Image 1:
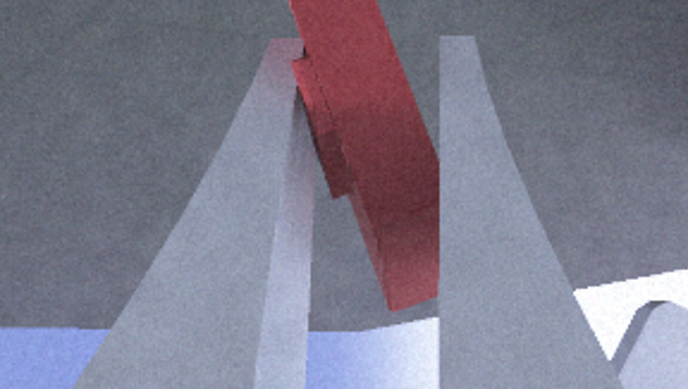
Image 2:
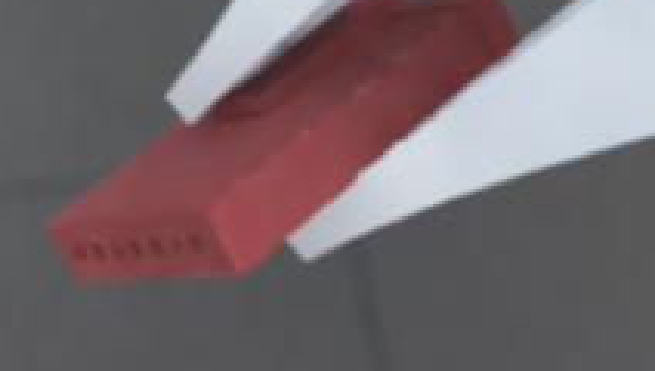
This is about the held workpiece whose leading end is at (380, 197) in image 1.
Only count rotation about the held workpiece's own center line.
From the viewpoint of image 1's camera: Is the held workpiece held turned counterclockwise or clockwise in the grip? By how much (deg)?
counterclockwise, 20°
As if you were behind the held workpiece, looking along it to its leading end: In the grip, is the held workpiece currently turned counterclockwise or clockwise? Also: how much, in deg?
counterclockwise, 20°
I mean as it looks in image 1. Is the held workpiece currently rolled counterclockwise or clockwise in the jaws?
counterclockwise
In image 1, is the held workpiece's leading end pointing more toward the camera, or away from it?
away
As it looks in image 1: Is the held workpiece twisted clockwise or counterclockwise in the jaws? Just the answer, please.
counterclockwise
